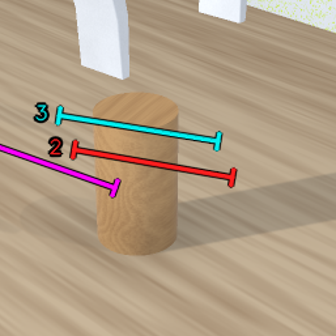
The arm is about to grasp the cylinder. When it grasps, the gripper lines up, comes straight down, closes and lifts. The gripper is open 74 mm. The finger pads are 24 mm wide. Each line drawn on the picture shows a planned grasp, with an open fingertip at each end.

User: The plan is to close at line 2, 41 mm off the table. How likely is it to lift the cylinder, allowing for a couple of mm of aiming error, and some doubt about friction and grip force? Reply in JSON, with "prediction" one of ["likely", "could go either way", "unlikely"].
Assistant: {"prediction": "likely"}
